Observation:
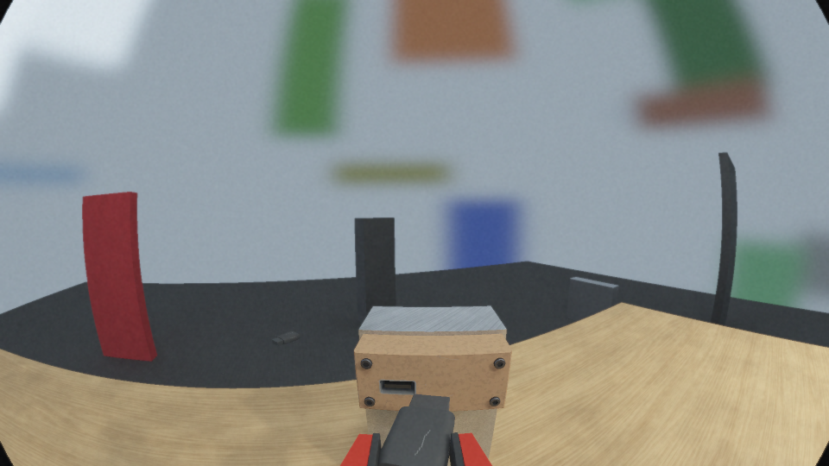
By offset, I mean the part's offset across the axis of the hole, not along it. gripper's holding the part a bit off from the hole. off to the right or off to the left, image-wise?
to the right
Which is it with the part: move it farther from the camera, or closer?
Move it farther from the camera, 2 mm.
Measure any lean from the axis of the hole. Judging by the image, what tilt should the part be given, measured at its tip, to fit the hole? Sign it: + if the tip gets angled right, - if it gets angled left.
-9°
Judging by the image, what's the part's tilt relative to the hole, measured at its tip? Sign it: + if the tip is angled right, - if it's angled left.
9°
